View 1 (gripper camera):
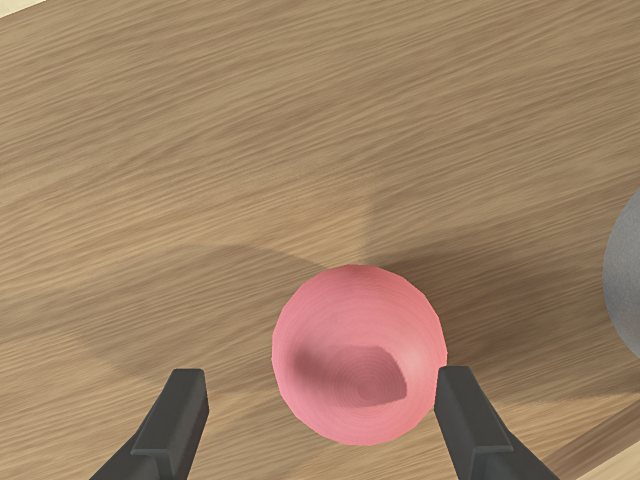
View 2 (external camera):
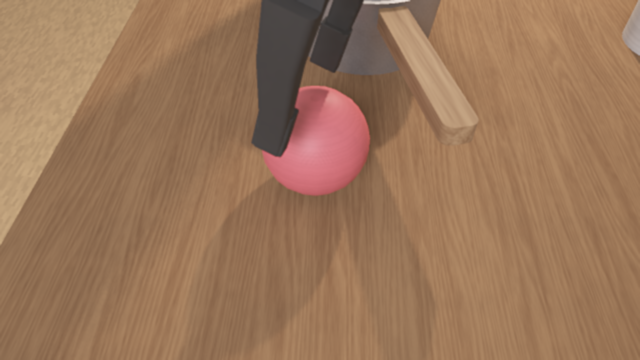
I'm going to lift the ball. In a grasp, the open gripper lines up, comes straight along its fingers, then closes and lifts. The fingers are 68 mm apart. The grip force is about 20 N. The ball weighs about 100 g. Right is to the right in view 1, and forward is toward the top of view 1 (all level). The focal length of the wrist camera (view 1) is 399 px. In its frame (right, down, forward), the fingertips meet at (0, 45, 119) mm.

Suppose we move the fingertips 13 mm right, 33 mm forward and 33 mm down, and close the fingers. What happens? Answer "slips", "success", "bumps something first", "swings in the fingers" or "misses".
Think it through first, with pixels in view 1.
Open fingertips: (263, 263) and (446, 261)
Their height above the table: 43 mm
Way in: clear.
The fingers overlap it by 15 mm from their tips.
They meet a corner or a slope.
That's too steep for friction to hold.
Answer: slips

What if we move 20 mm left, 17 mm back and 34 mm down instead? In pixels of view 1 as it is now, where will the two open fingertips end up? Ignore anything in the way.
(180, 391) and (356, 390)

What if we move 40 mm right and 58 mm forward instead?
(344, 196) and (584, 193)

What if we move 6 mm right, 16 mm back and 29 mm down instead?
(247, 394) and (428, 392)

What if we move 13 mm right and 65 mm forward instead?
(245, 169) and (487, 166)

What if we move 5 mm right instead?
(223, 391) and (452, 389)

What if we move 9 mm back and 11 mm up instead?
(196, 444) and (446, 441)

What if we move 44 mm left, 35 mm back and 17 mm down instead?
(98, 464) and (293, 463)
